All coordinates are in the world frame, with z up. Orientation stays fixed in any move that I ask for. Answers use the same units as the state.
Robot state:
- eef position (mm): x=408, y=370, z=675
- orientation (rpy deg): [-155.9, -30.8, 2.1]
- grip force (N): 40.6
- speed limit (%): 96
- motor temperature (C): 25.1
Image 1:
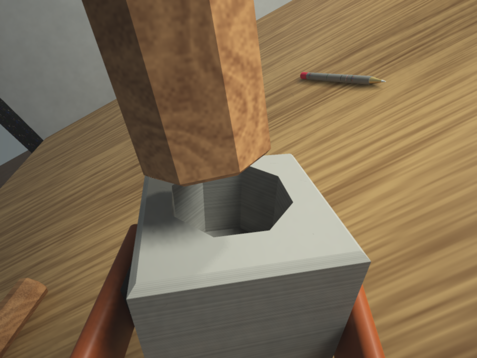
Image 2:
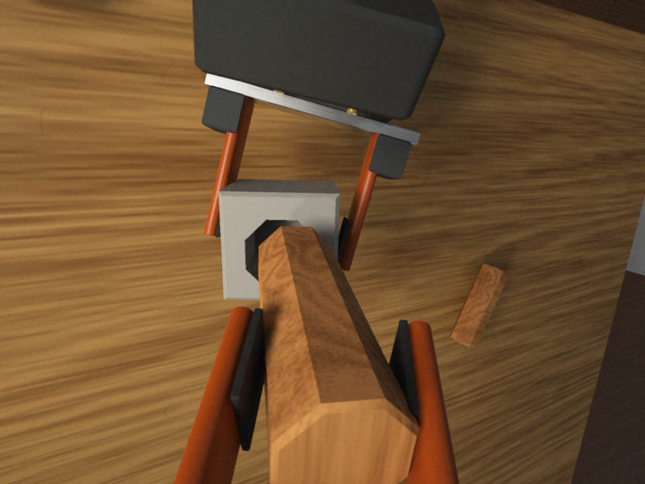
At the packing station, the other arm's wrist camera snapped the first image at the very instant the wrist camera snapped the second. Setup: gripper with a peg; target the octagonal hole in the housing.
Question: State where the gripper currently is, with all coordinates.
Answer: x=408, y=370, z=675
